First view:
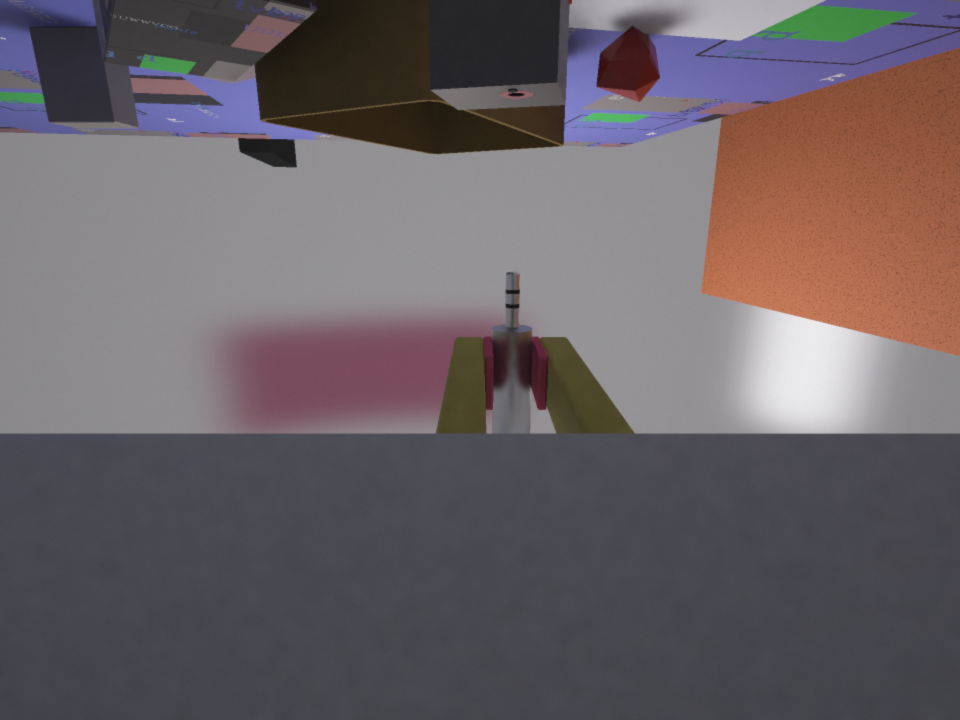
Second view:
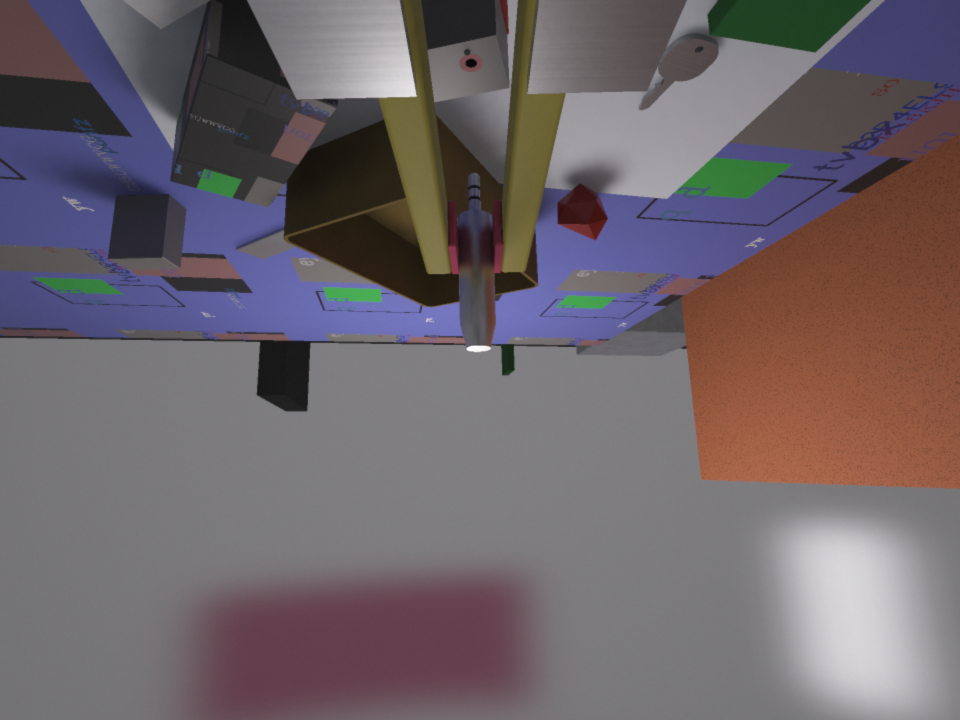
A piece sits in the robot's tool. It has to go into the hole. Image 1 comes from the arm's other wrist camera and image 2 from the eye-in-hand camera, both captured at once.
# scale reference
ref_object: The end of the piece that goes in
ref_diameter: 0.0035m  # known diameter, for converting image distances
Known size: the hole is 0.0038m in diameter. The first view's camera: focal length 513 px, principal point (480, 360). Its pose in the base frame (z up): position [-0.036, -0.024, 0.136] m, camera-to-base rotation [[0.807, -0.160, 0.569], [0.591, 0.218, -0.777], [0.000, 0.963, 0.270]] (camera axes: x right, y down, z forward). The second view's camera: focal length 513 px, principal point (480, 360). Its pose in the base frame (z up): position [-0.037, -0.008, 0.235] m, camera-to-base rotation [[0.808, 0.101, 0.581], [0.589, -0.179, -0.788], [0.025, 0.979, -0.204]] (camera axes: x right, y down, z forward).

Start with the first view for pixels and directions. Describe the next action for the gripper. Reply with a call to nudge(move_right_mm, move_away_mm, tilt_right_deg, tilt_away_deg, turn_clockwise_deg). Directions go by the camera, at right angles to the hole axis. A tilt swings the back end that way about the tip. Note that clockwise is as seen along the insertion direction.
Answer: nudge(0.1, 0.0, 0, 0, 0)
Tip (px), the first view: (513, 271)
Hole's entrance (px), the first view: (516, 94)
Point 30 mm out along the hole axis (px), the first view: (513, 233)
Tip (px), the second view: (473, 175)
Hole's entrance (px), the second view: (471, 63)
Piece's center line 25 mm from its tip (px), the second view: (475, 253)
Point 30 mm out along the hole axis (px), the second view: (473, 148)
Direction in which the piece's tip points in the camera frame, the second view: [-0.03, -0.98, 0.21]
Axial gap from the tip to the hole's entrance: 3.91 cm
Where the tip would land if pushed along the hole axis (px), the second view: (470, 63)
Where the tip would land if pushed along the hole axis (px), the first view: (516, 94)
